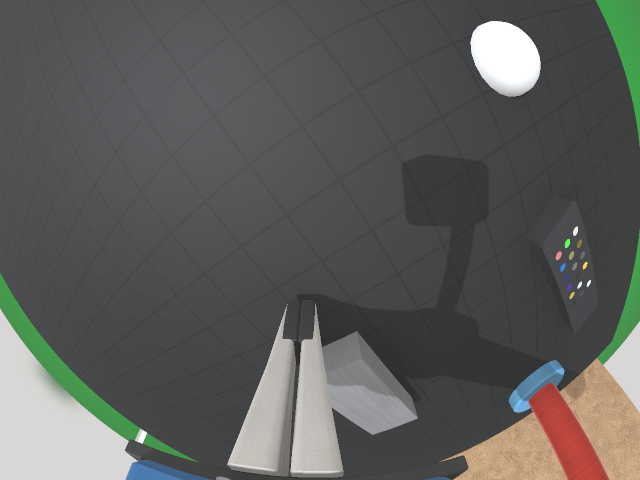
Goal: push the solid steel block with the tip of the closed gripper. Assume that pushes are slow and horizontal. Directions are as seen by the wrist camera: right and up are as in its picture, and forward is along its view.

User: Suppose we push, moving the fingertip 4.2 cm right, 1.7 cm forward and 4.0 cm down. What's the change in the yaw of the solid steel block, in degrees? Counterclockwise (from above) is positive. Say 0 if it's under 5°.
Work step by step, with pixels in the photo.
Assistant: The push goes from (302, 312) to (365, 359).
In the photo, it goes mostly right.
The center of mass is at (366, 393).
The push's line passes above the center of mass.
Pushing right, above the center of mass, turns it clockwise.
Answer: -12
